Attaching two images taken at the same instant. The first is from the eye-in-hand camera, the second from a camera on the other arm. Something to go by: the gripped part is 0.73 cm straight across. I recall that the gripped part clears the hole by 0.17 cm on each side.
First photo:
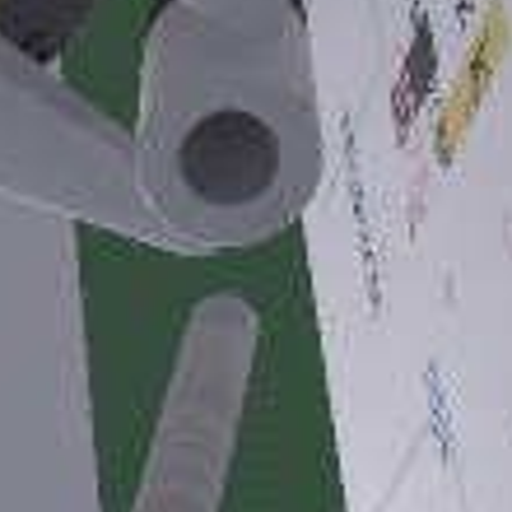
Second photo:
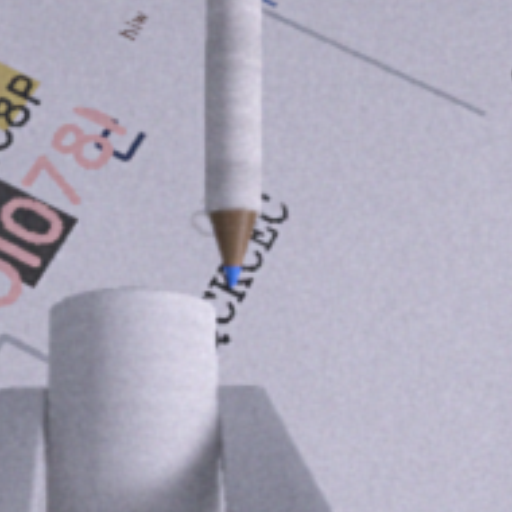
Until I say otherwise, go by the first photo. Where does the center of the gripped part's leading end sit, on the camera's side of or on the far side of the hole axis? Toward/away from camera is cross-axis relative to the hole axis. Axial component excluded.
far side
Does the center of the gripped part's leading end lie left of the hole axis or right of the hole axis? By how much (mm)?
right, 0.1 mm
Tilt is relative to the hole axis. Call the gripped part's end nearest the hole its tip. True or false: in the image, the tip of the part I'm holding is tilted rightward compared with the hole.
True
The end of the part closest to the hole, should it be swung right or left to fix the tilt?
It should be swung left.
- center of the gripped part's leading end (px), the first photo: (233, 289)
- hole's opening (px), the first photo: (229, 160)
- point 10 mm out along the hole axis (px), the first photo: (230, 195)
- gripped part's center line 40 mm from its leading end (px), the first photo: (186, 467)
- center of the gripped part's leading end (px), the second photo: (232, 285)
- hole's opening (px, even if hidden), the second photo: (131, 310)
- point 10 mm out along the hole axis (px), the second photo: (131, 232)
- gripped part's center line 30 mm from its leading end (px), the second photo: (233, 60)
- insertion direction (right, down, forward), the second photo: [0.00, 0.94, -0.34]
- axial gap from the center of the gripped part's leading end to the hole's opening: 4.1 mm
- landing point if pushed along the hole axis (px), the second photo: (233, 317)
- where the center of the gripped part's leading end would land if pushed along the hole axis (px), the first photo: (233, 274)
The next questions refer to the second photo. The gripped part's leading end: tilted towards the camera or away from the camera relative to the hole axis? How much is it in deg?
away, 7 degrees
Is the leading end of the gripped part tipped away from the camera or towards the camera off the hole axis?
away
